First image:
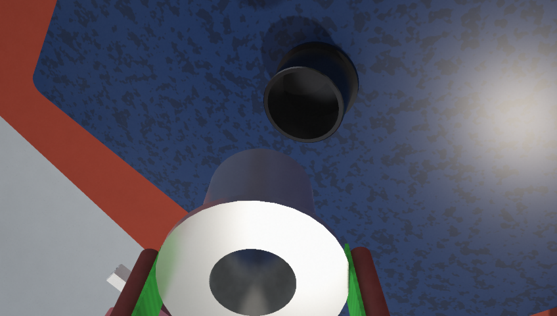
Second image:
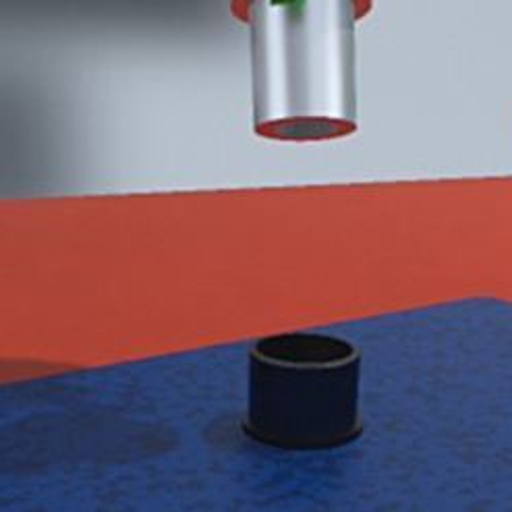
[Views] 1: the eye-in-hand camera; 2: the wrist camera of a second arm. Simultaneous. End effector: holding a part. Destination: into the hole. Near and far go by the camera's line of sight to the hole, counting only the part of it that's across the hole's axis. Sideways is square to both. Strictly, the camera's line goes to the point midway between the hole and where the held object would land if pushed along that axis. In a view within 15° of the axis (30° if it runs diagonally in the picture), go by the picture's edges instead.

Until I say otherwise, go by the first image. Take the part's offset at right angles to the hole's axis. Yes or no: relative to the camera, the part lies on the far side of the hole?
No

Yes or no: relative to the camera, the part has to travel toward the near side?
No

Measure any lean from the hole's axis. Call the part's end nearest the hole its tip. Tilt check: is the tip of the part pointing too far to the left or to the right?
left

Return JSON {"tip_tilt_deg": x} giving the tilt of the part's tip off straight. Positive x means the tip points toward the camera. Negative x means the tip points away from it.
{"tip_tilt_deg": -15}

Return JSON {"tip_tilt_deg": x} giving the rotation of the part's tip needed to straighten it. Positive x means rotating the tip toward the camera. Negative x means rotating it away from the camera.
{"tip_tilt_deg": 15}

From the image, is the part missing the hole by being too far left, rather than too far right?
No

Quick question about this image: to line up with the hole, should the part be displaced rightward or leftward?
It should be displaced leftward.

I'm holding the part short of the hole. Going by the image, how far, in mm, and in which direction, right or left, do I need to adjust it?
2.8 mm, left
